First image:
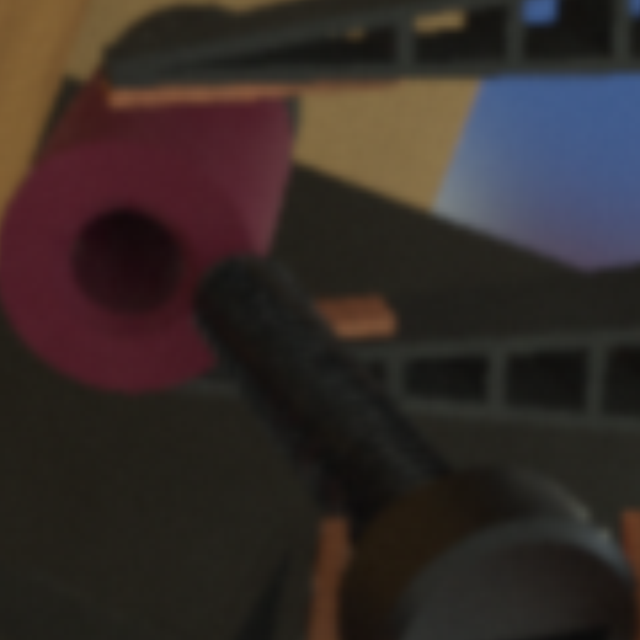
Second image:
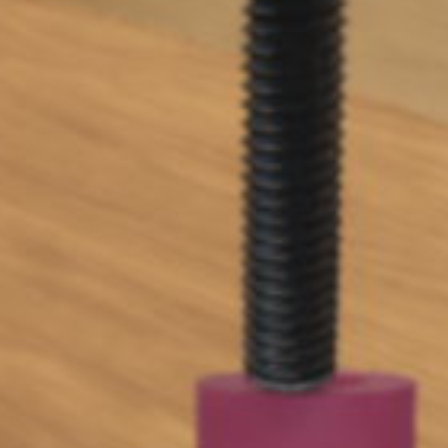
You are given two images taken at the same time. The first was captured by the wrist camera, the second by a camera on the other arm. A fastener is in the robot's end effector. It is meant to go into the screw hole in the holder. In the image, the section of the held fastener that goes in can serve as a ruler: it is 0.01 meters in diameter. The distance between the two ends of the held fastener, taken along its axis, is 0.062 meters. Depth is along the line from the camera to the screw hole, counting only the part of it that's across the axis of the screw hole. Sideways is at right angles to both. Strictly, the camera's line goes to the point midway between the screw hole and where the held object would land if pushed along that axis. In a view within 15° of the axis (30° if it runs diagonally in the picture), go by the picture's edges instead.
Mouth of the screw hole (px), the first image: [123, 269]
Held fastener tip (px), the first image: [240, 299]
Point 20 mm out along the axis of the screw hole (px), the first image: [84, 360]
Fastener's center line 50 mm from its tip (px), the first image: [445, 564]
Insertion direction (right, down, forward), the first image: [-0.02, -0.37, 0.93]
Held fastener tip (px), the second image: [290, 371]
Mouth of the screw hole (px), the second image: [305, 380]
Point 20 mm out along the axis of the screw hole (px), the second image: [305, 203]
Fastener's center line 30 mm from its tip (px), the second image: [293, 86]
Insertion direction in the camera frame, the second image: [0.00, 1.00, 0.05]
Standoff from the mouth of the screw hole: 2.3 mm
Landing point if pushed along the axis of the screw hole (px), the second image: [290, 392]
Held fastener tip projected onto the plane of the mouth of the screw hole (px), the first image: [242, 290]

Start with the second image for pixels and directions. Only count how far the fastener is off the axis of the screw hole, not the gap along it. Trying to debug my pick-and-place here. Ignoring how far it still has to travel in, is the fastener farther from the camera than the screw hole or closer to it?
Closer

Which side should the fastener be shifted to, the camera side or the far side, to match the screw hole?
The far side, 11.2 mm.

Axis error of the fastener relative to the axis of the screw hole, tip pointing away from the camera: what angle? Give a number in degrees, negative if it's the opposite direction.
23

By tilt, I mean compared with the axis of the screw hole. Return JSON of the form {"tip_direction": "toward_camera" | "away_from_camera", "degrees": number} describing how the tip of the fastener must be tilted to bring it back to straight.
{"tip_direction": "toward_camera", "degrees": 23}

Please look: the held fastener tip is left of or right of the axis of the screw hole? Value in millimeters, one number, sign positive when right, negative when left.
-1.7

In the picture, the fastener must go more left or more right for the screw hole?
More right
